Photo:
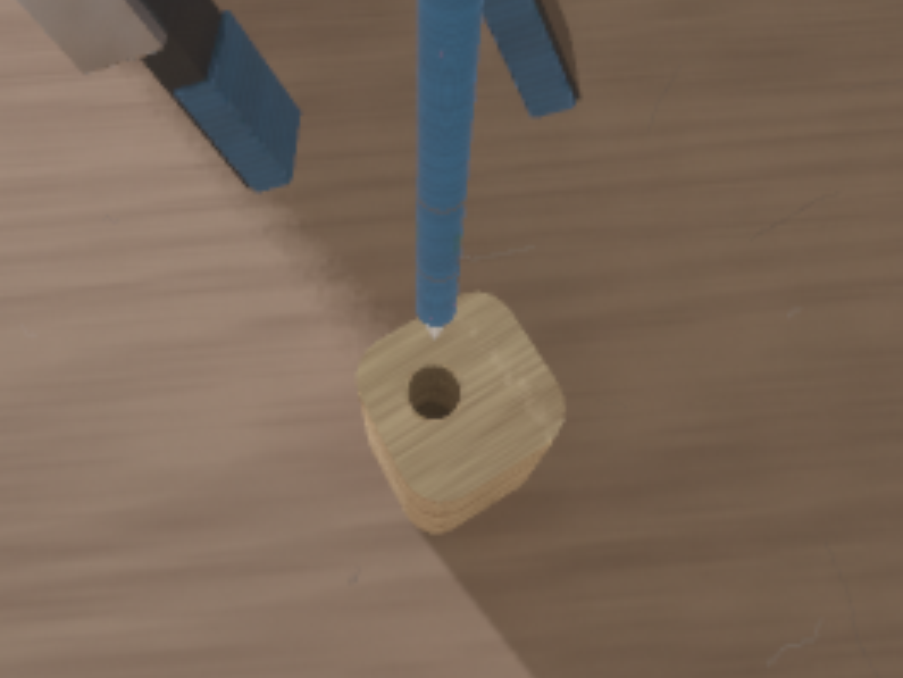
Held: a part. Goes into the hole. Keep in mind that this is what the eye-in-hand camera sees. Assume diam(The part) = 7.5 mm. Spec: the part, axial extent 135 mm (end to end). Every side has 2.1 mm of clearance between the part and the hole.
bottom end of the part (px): x=434, y=337
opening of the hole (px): x=434, y=391
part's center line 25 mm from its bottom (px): x=437, y=280
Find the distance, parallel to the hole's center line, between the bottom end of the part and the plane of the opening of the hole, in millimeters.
Hard to tell from nearly end-on: roughly 12 to 35 mm. A side view would help.
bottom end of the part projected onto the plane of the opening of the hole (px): x=431, y=375
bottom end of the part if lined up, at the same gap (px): x=436, y=355
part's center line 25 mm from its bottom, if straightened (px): x=437, y=296
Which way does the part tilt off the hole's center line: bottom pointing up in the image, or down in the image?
down
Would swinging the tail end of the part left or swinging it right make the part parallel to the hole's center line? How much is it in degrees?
0 degrees
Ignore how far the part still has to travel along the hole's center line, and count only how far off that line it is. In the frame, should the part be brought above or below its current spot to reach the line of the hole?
Below
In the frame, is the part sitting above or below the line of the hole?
Above
